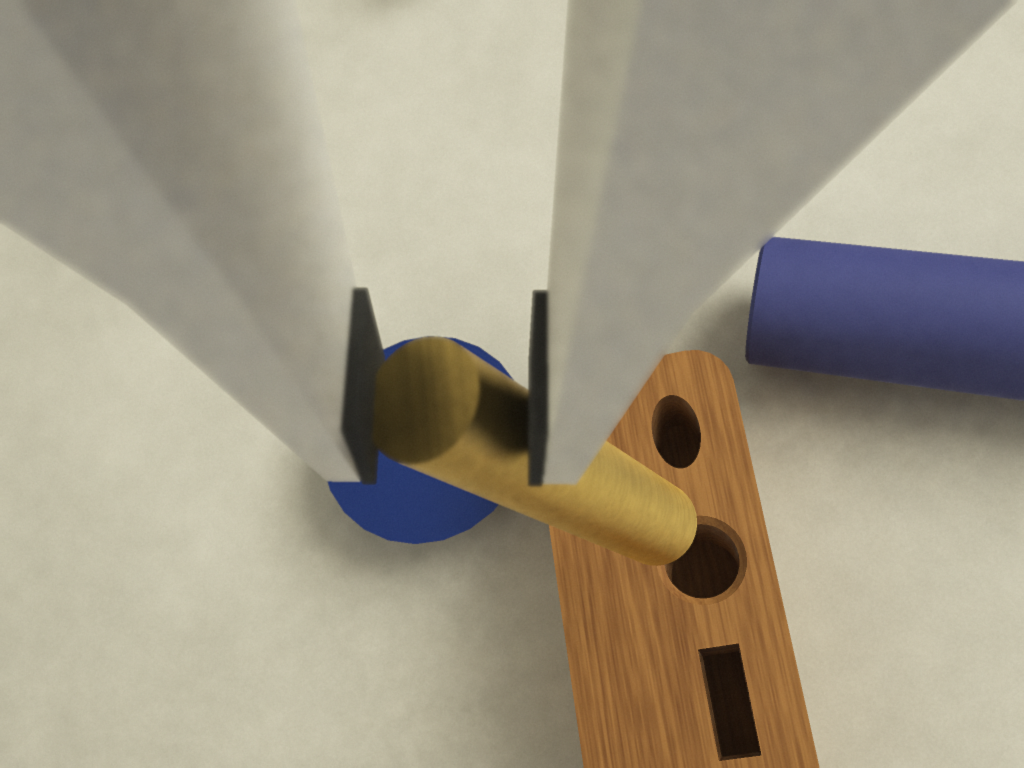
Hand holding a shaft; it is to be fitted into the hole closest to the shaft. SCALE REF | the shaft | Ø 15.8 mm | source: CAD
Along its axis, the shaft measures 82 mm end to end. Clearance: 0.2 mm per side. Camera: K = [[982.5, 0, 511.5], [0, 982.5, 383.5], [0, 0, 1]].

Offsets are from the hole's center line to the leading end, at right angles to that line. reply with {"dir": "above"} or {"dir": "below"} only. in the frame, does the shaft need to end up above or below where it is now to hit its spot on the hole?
{"dir": "below"}
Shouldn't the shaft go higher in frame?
No
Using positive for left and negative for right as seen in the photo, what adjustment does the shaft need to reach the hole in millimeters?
-7 mm
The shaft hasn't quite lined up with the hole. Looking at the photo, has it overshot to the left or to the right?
It has overshot to the left.
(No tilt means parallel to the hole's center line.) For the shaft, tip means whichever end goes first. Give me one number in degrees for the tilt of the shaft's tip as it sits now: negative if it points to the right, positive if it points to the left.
-15°
